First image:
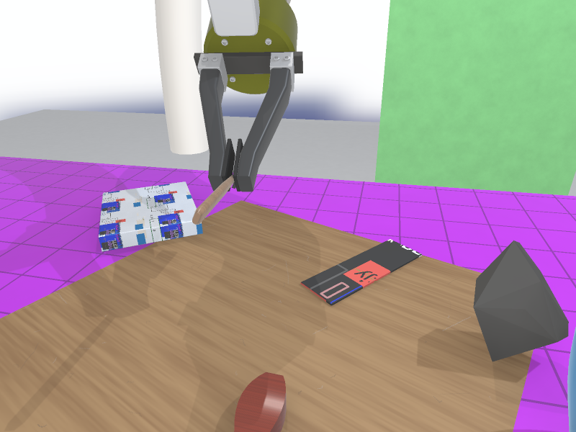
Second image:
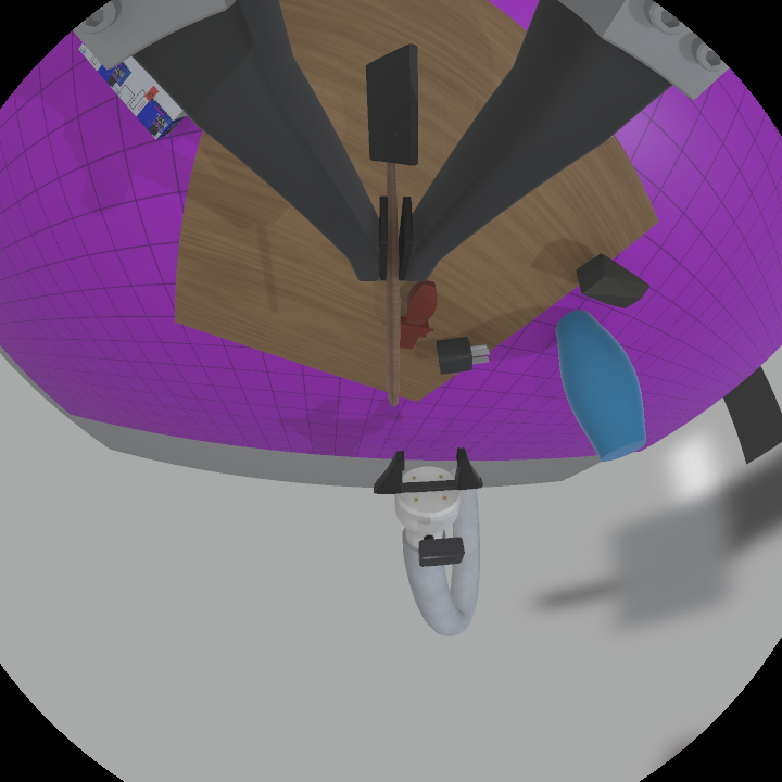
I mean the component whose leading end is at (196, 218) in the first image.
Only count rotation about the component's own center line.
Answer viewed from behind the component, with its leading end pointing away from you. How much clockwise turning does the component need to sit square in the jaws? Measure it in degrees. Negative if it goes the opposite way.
25

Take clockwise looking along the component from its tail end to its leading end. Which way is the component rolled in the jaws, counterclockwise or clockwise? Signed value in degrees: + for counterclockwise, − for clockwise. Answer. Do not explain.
25

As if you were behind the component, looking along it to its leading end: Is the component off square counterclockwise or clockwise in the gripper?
counterclockwise

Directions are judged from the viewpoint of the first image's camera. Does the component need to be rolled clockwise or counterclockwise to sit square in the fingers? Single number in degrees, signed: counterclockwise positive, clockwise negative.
25
